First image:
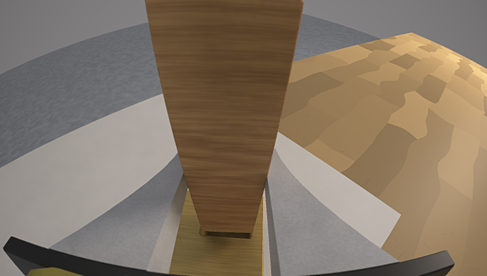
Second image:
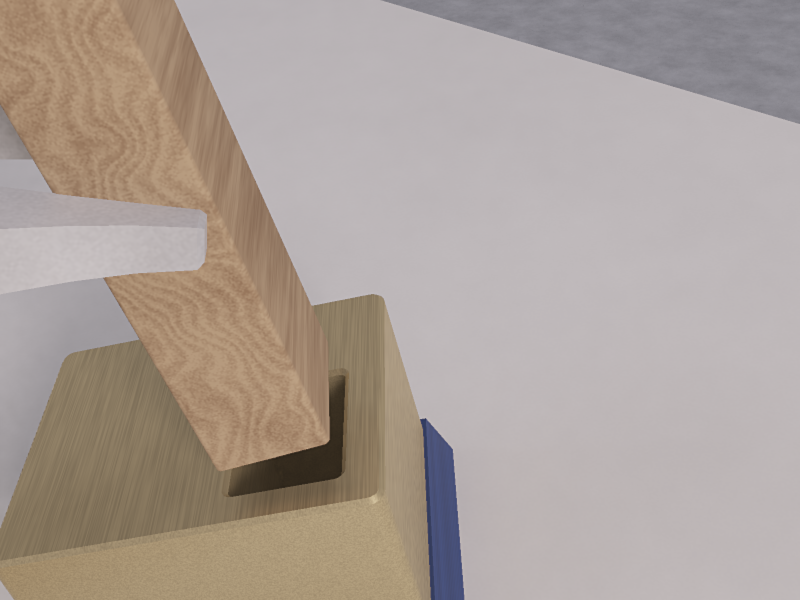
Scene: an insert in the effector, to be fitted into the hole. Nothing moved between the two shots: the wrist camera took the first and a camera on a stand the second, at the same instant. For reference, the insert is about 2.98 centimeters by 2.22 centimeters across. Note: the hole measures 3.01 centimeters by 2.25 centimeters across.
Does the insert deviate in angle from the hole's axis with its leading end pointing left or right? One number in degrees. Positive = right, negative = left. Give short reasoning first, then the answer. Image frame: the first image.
Leading end at (228, 214)
50 mm back along its center line: (227, 170)
If it were straight, that would be at (224, 164)
The difference has a component of 2.1 px right
At about 2.36 px/mm, that's 2.1 / 2.36 = 0.9 mm
Its tail end leans asin(0.9 / 50) = 1° that way, so its leading end points left
Answer: -1
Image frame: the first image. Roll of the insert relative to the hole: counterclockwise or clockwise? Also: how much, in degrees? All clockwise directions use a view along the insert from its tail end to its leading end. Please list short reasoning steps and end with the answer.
Across its leading end, its midline runs from (204, 213) to (252, 215)
Matched to the hole, that would run from (204, 212) to (252, 216)
So it's rolled about 2° counterclockwise
Answer: 2 deg counterclockwise
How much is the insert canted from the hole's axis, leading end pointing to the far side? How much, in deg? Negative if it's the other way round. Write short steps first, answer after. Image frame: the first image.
Leading end at (228, 214)
50 mm back along its center line: (227, 170)
If it were straight, that would be at (224, 164)
The difference has a component of 6.4 px to the near side
At about 1.91 px/mm, that's 6.4 / 1.91 = 3.4 mm
Its tail end leans asin(3.4 / 50) = 4° that way, so its leading end points to the far side
Answer: 4
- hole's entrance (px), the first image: (226, 219)
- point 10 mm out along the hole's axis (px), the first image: (226, 212)
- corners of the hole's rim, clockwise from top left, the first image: (205, 202), (251, 205), (250, 238), (200, 234)
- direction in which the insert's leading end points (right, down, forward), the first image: [-0.04, 0.63, 0.77]
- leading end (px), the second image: (276, 405)
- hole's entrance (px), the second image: (288, 429)
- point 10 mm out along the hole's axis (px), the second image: (273, 392)
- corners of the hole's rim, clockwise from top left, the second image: (242, 389), (344, 370), (340, 474), (225, 494)
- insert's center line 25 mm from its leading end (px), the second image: (227, 309)
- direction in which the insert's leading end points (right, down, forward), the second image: [0.29, 0.75, 0.60]
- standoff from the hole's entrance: 7.6 mm
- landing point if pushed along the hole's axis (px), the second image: (287, 432)
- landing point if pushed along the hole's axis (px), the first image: (228, 220)
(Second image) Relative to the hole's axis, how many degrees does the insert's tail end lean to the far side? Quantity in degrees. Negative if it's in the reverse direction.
0
